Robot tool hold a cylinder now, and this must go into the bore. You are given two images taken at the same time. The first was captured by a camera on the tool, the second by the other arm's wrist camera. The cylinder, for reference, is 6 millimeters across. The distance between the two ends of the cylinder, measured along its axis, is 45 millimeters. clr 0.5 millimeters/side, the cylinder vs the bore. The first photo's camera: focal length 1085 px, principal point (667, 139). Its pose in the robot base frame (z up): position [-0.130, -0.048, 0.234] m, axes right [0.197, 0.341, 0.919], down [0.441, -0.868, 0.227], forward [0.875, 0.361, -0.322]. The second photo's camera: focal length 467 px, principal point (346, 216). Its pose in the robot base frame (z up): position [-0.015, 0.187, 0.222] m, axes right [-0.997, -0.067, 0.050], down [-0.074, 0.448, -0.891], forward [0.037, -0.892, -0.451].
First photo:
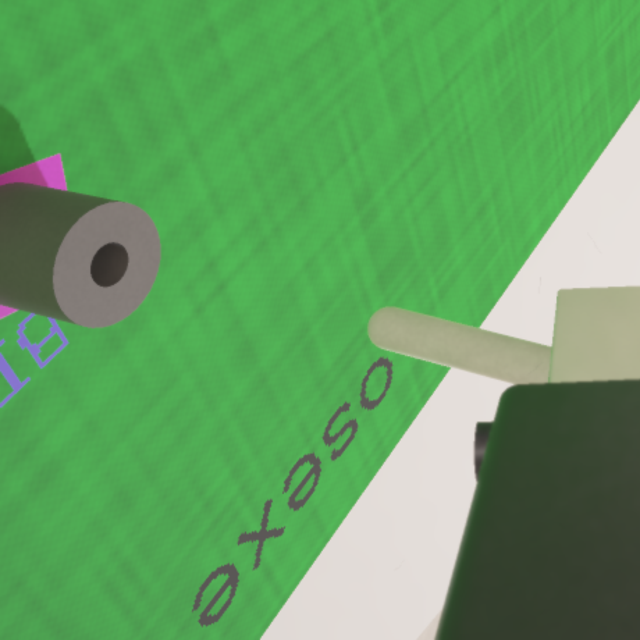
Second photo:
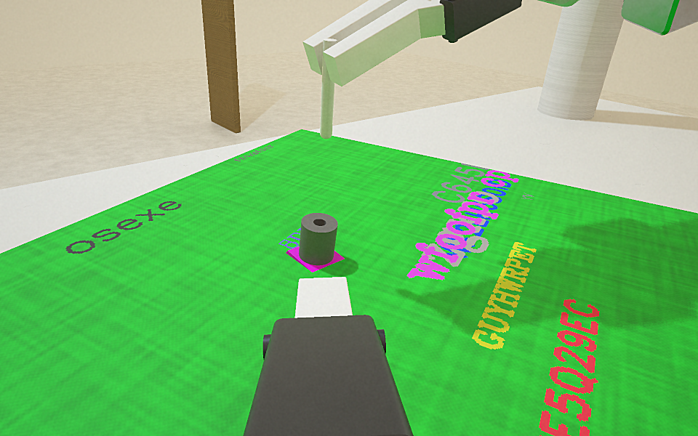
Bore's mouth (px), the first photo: (109, 264)
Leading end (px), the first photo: (371, 323)
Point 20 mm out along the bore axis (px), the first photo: (209, 287)
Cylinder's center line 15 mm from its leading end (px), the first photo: (465, 347)
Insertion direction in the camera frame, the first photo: [-0.92, -0.13, 0.36]
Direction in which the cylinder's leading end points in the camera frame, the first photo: [-0.93, -0.17, 0.31]
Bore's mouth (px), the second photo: (319, 222)
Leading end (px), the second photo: (325, 138)
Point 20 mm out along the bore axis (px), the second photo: (323, 189)
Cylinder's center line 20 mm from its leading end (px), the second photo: (327, 97)
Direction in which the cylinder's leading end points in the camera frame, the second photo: [-0.06, 0.86, 0.50]
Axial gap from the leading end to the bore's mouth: 48 mm
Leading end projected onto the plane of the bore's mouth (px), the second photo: (317, 222)
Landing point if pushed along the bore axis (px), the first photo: (116, 265)
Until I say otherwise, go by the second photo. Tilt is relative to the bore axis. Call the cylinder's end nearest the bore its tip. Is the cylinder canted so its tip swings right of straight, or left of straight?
Right
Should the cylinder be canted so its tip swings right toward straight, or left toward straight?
Left
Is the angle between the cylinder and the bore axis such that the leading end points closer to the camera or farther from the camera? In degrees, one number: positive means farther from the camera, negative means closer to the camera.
-1
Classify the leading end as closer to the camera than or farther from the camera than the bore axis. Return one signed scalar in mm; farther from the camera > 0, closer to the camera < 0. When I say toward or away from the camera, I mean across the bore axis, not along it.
0
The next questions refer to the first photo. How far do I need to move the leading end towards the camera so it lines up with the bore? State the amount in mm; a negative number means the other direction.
1
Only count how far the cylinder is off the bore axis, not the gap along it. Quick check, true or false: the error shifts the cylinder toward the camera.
False
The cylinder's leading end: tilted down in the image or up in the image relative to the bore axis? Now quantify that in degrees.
2 degrees up
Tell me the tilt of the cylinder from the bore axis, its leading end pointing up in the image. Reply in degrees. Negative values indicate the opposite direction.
2
